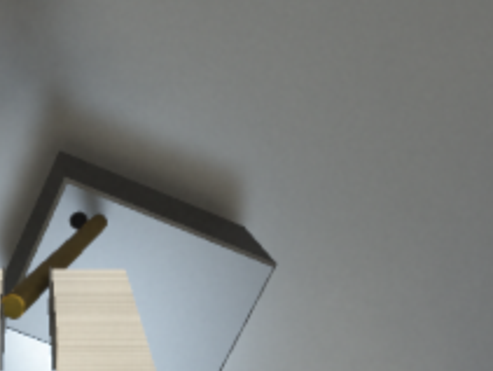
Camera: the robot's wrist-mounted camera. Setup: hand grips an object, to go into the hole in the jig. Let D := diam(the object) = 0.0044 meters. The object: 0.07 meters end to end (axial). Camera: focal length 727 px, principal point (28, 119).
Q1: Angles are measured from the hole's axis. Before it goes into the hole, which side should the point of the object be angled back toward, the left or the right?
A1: It should be angled back toward the left.
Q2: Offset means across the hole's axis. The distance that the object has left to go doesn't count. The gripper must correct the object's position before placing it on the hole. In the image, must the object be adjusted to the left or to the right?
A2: To the left
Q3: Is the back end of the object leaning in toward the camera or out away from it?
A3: toward
